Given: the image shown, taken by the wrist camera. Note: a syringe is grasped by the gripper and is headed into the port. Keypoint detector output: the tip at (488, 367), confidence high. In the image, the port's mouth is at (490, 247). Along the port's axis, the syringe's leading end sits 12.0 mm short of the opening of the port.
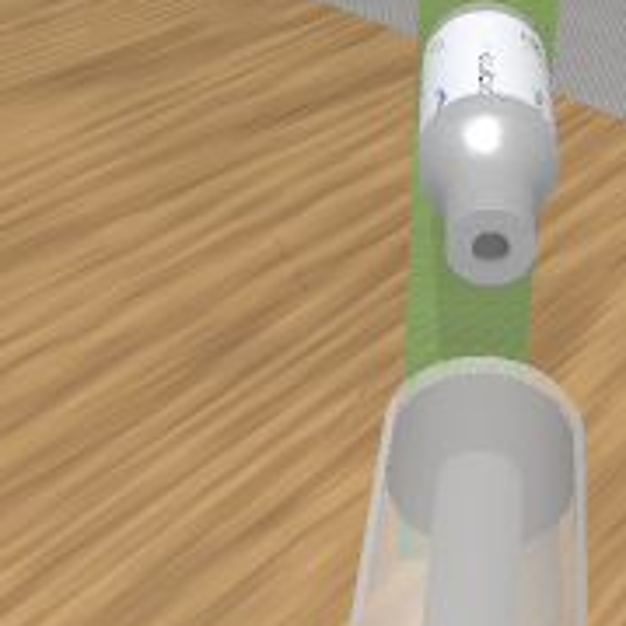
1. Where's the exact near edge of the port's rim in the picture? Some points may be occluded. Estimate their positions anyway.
(490, 231)
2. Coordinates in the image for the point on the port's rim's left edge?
(471, 248)
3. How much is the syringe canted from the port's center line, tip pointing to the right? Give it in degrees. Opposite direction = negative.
4
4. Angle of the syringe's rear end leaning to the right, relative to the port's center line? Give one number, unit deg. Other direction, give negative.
-4
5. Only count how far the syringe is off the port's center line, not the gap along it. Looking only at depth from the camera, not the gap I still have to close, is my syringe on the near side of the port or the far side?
It's on the far side.
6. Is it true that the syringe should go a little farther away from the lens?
No
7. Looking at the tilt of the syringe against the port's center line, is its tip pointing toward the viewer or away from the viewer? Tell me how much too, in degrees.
0 degrees
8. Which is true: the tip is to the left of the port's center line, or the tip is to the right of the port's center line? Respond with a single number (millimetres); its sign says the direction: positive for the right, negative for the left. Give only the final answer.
-0.7
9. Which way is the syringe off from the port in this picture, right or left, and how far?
Left, 0.7 mm
